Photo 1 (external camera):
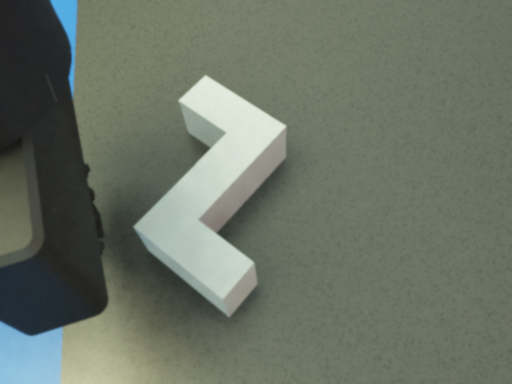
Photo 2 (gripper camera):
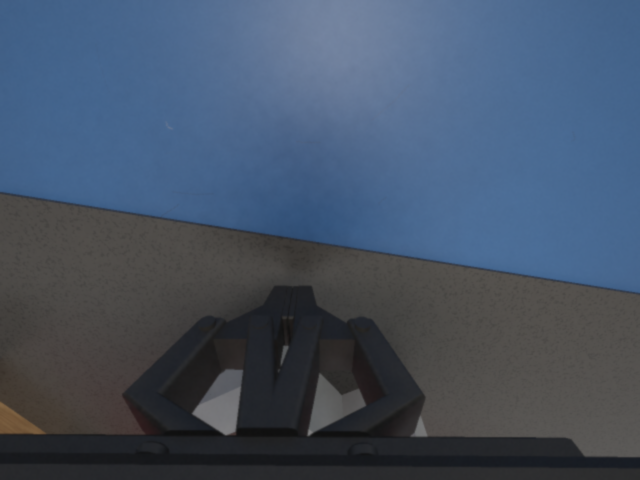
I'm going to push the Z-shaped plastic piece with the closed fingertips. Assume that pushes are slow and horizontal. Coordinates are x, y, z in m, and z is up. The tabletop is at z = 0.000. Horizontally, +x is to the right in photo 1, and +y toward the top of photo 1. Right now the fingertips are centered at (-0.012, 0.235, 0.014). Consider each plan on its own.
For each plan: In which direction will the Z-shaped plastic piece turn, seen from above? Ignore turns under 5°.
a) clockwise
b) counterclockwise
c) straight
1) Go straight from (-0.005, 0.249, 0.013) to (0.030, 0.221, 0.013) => b
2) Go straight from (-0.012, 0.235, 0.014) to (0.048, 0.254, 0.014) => b
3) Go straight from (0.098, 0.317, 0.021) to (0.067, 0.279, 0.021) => c
